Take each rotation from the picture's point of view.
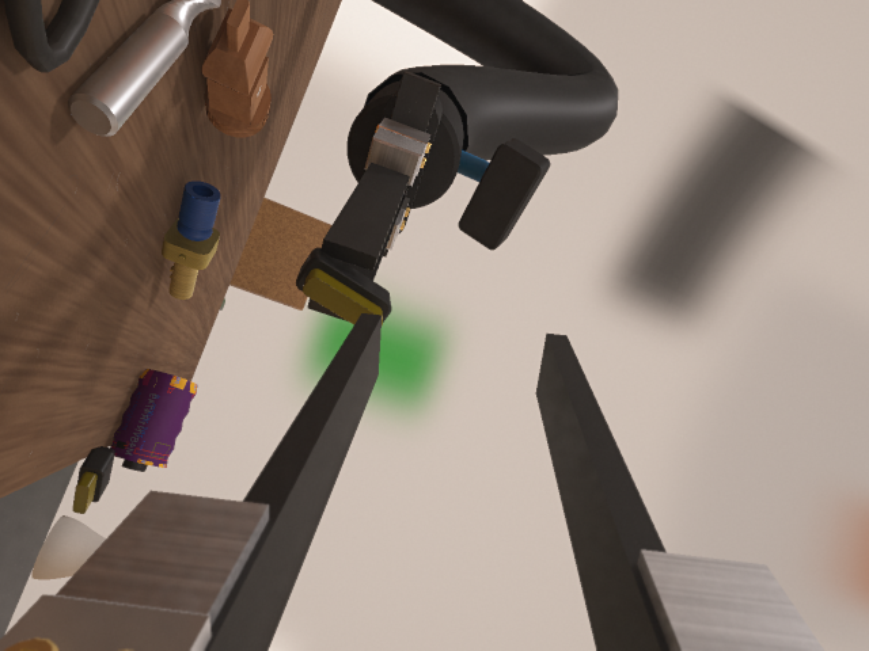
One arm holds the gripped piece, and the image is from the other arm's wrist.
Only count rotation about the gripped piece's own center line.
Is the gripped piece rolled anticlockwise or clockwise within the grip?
clockwise
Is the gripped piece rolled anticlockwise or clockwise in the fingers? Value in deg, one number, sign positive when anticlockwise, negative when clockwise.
-19
